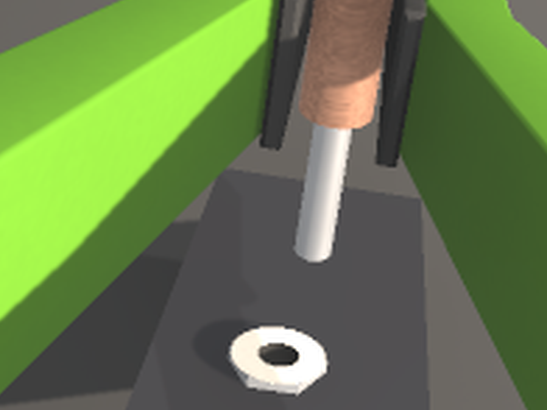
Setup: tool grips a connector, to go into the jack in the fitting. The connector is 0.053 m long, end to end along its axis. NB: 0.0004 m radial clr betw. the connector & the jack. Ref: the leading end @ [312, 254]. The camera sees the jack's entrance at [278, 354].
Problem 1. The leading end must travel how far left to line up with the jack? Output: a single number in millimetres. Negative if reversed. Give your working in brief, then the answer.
Leading end at [312, 254], jack at [278, 354]
Gap along the axis ≈ 12.7 mm
Pushed straight in, it lands at [294, 357]
Its miss has a component of 16.3 px right
Scale that way ≈ 8.96 px/mm
Offset = 16.3 / 8.96 = 1.8 mm
=> 1.8
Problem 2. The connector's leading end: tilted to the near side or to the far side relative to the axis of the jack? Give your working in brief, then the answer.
Leading end at [312, 254]
20 mm back along its center line: [338, 92]
If it were straight, that would be at [341, 82]
The difference has a component of 8.8 px to the near side
At about 3.23 px/mm, that's 8.8 / 3.23 = 2.7 mm
Its tail end leans asin(2.7 / 20) = 8° that way, so its leading end points to the far side
=> far side
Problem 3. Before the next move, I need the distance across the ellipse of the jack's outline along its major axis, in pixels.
42
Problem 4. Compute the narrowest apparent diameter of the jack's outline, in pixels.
24
